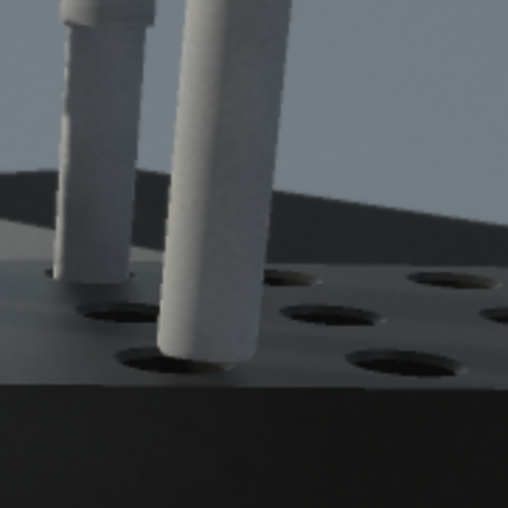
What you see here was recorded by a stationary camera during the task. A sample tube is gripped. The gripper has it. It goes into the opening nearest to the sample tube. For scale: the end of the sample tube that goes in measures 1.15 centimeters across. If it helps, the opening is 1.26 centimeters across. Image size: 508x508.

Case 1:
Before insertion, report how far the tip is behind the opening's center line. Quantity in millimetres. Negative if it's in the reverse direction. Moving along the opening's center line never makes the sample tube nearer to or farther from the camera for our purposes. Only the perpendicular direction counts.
-4.7
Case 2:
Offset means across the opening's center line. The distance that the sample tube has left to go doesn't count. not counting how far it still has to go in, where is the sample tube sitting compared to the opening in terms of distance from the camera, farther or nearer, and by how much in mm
nearer, 4.7 mm
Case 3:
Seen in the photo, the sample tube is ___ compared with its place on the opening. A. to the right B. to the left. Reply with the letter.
A
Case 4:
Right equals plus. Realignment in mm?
-3.7 mm
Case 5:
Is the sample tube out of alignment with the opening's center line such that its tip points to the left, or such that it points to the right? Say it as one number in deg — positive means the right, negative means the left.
-0.4
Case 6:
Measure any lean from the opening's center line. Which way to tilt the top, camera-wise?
Toward the camera.
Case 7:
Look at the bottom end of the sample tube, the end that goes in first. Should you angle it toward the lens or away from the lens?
away
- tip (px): (205, 354)
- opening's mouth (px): (173, 360)
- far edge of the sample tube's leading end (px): (205, 348)
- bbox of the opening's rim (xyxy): [121, 348, 225, 372]
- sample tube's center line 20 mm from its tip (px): (221, 181)
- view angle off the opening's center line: 77.4 degrees
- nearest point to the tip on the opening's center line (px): (174, 344)
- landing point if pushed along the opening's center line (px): (203, 370)
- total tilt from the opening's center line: 3.9 degrees
